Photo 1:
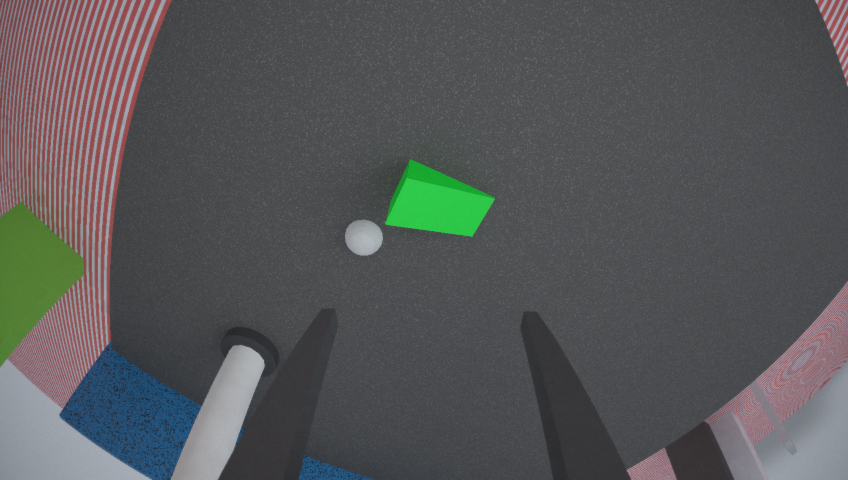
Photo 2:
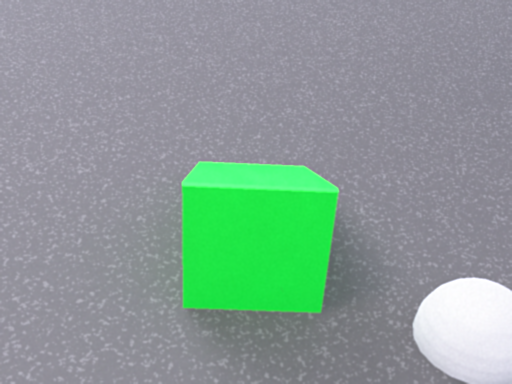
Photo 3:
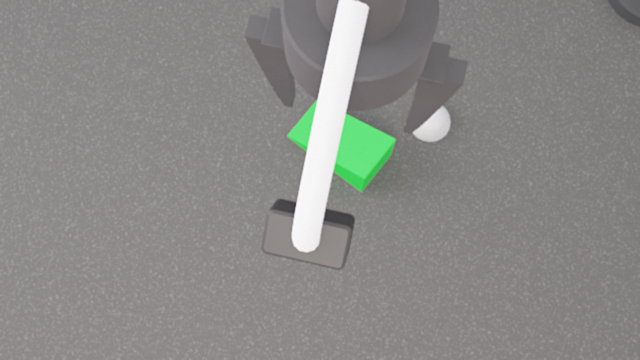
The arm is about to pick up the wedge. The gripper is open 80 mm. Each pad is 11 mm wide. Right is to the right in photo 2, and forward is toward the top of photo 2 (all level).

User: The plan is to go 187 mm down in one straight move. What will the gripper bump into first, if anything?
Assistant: Nothing
